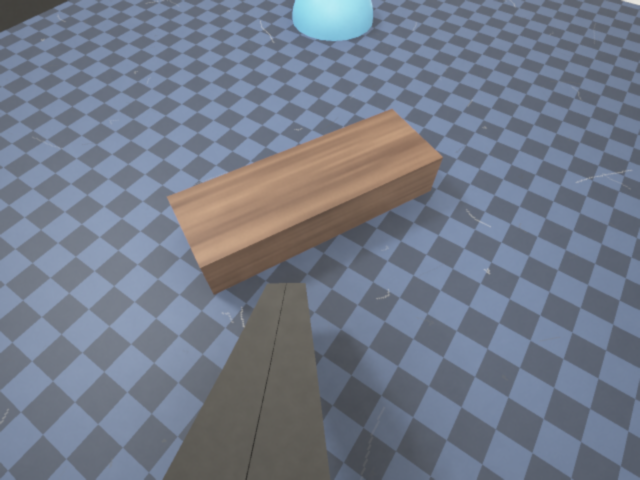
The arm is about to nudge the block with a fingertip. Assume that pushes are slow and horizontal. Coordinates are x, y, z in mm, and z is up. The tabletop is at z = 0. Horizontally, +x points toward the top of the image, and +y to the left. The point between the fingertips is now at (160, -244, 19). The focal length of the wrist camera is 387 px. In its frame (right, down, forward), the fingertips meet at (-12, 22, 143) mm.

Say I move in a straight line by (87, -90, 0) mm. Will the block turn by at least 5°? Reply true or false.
false

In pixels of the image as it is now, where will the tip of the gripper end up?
(477, 138)
